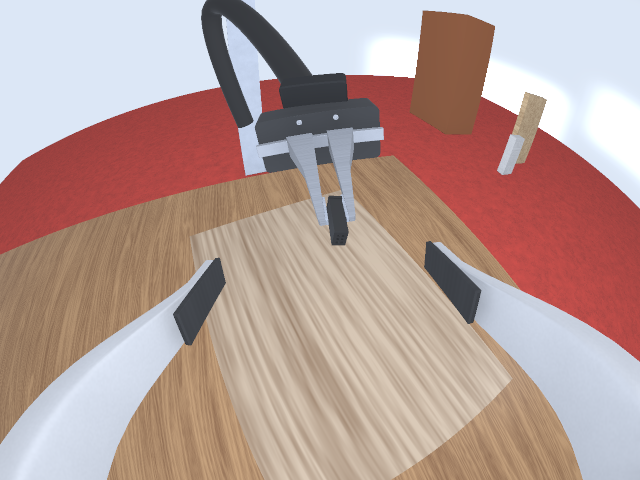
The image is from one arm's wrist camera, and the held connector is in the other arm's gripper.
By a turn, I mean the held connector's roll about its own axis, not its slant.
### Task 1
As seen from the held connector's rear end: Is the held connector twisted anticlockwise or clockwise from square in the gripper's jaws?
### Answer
Anticlockwise
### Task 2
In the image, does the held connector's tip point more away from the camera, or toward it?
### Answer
Toward
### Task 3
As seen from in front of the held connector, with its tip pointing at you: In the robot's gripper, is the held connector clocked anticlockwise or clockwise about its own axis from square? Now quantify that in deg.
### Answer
14° clockwise
